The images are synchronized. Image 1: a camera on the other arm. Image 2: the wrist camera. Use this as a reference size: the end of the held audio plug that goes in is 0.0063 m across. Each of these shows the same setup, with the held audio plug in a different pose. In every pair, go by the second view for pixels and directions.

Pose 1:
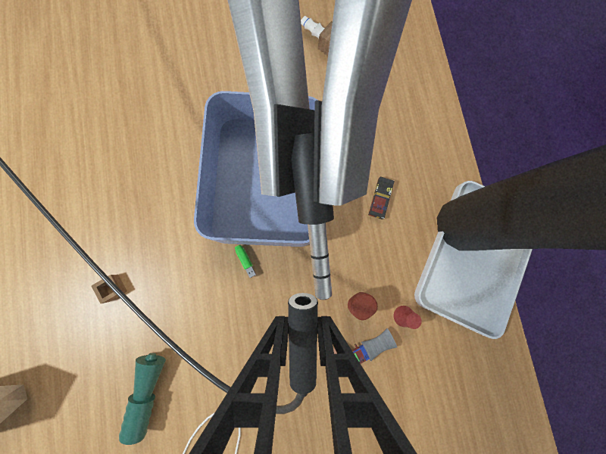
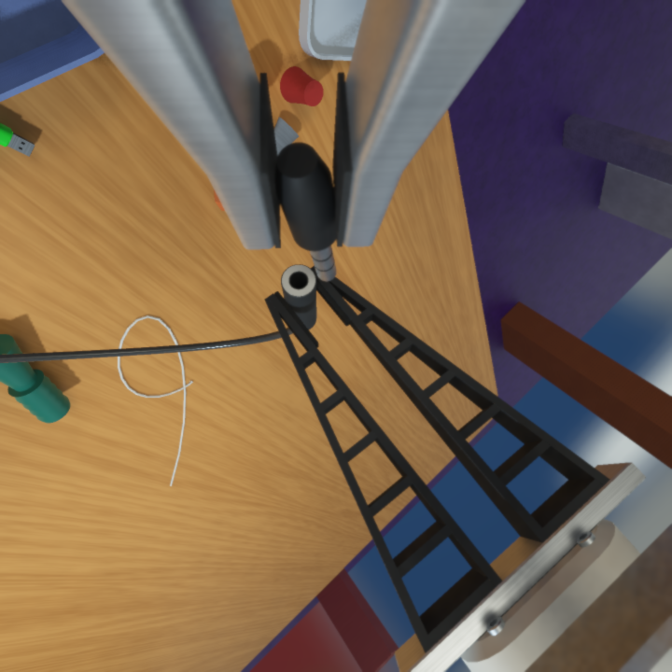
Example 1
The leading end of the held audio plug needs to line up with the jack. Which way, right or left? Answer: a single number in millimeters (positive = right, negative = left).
-9
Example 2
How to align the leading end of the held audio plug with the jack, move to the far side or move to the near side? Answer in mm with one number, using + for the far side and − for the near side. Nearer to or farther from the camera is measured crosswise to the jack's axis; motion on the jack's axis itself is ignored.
0
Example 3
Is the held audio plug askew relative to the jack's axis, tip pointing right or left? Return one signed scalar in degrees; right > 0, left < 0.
7
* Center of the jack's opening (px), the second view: (298, 280)
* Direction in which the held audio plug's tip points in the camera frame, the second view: [0.08, 0.24, 0.97]

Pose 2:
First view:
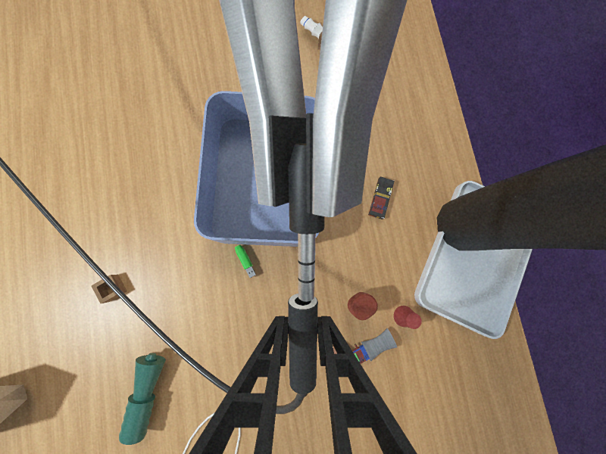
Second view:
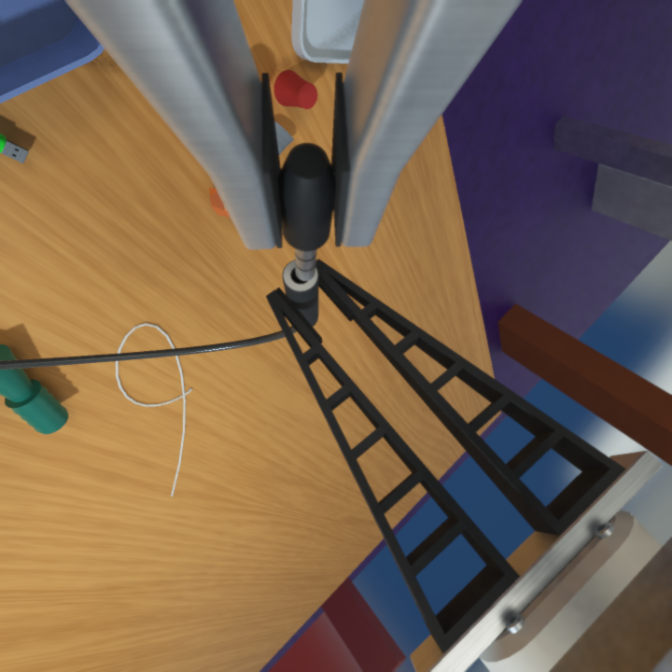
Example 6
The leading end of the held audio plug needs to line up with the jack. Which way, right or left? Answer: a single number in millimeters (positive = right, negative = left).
-2
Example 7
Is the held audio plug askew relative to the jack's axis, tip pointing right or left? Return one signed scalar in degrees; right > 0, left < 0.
-2
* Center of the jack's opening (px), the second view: (300, 275)
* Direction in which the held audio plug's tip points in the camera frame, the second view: [-0.08, 0.23, 0.97]

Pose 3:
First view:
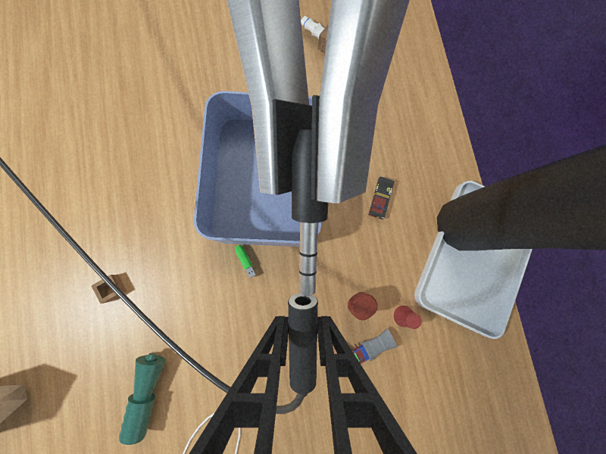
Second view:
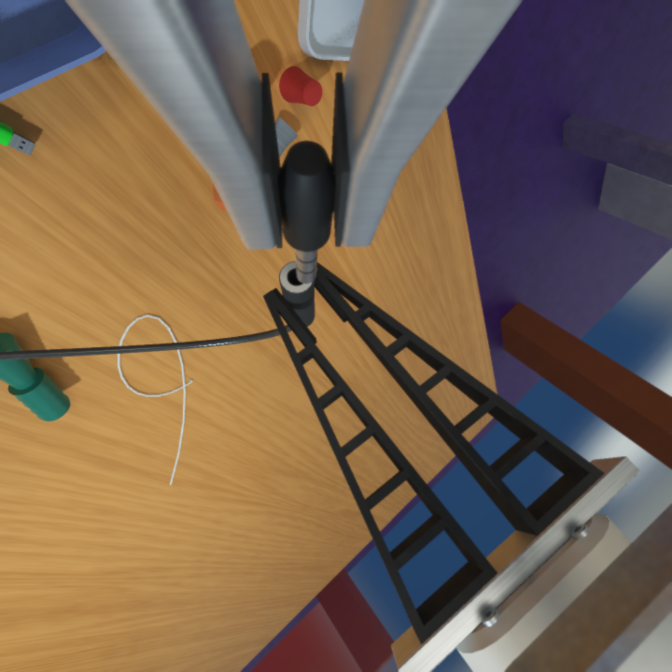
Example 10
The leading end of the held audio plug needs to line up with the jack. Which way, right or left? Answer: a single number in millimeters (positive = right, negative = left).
-3
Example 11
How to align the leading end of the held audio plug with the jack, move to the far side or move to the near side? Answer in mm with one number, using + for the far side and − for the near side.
2
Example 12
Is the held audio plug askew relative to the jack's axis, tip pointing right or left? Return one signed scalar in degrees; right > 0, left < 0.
-2
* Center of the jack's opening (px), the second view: (296, 276)
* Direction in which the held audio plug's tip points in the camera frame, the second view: [-0.07, 0.26, 0.96]
